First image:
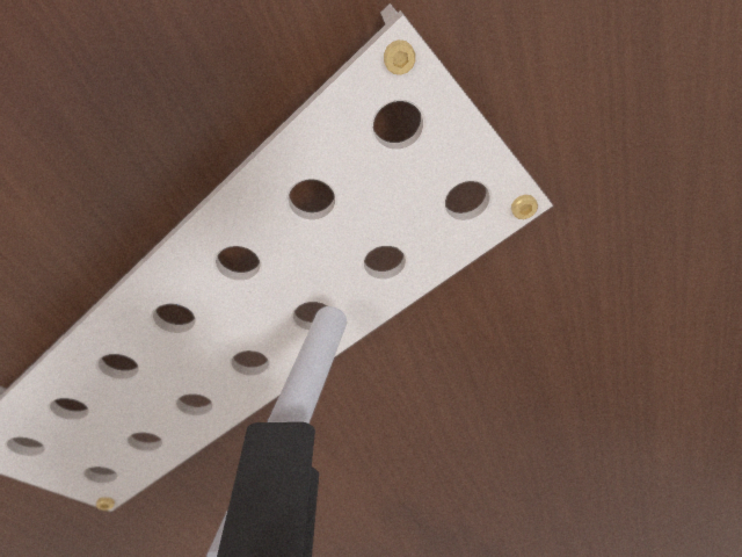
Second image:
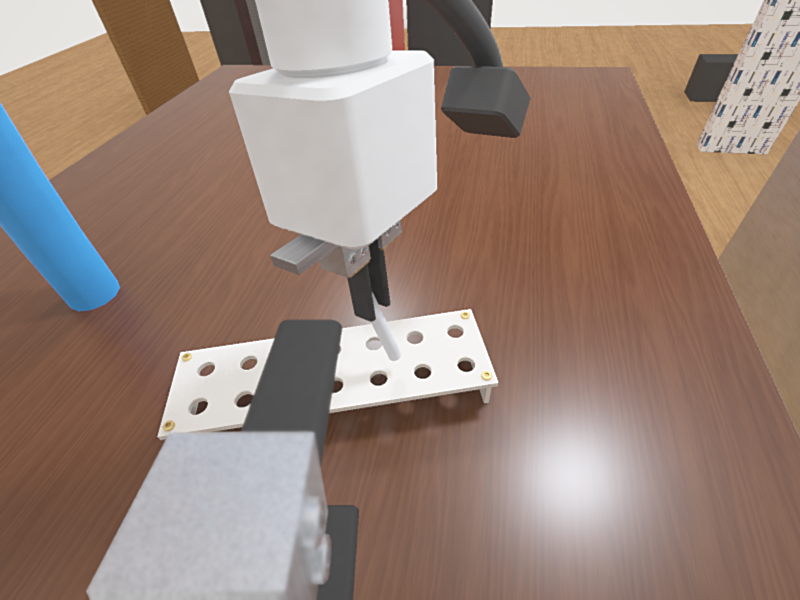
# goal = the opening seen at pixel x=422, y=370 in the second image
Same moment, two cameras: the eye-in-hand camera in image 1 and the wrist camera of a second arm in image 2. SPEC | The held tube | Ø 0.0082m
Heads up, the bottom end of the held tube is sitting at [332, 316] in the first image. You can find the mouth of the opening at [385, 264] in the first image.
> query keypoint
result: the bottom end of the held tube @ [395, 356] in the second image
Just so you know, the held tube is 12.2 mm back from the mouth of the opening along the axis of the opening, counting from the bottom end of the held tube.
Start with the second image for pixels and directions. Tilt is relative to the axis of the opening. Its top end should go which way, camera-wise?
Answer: Toward the camera.
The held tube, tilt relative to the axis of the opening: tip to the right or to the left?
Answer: right
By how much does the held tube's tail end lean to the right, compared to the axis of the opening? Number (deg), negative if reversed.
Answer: -16
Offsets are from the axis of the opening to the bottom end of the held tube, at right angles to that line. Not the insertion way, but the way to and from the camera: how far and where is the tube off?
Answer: 3 mm too far from the camera
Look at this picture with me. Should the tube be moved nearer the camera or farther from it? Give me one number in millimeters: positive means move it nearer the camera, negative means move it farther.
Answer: +3 mm
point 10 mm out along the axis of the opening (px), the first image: [389, 288]
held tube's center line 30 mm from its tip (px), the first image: [292, 412]
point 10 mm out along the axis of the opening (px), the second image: [422, 361]
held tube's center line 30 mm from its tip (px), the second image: [377, 319]
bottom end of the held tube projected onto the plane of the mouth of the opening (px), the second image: [396, 368]
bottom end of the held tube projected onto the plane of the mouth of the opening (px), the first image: [331, 286]
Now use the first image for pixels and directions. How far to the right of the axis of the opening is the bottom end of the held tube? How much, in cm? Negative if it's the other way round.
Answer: -1.5
